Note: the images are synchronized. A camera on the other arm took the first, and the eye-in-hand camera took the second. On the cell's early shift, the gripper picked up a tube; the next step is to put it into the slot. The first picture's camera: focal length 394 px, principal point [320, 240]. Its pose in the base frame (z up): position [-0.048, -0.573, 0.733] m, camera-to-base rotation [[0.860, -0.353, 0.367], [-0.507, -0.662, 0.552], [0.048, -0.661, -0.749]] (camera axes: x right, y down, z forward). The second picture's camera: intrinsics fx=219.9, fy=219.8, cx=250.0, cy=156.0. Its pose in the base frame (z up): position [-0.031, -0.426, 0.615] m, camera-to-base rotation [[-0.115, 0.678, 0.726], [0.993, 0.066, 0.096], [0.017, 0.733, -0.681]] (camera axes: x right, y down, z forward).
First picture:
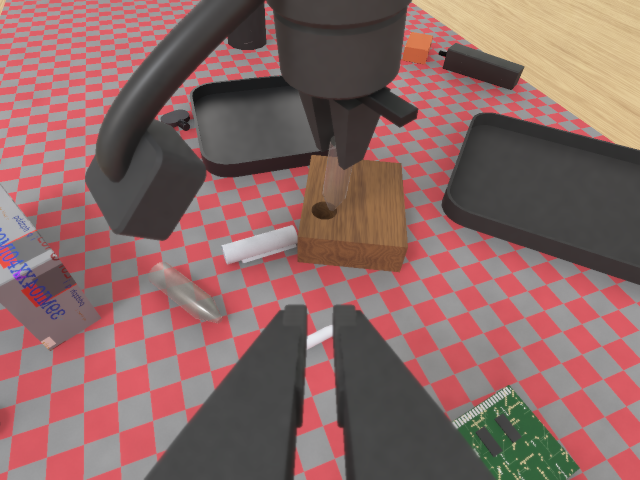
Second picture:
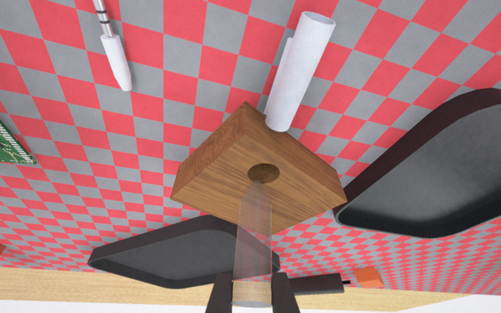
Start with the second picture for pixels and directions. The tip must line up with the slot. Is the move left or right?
right
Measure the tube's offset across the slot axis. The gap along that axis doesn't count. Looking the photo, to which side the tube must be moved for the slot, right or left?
Right
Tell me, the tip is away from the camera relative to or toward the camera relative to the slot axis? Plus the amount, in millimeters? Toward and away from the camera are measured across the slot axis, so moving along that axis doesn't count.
away, 2.9 mm
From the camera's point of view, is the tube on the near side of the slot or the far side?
The far side.
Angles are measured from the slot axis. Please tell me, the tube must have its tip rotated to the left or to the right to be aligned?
To the left.
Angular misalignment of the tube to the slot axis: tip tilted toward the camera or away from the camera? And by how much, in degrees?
toward, 1°
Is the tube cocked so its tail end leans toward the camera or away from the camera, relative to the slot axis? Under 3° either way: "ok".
ok
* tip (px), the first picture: [331, 208]
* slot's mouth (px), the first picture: [324, 210]
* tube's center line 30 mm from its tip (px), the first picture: [337, 176]
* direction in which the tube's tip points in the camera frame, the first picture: [-0.10, 0.62, 0.78]
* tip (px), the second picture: [256, 182]
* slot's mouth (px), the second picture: [263, 173]
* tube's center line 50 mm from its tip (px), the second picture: [252, 282]
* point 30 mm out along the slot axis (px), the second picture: [267, 224]
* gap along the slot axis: 3.2 mm
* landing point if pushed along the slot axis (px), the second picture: [256, 177]
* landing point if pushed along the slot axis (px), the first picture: [331, 211]
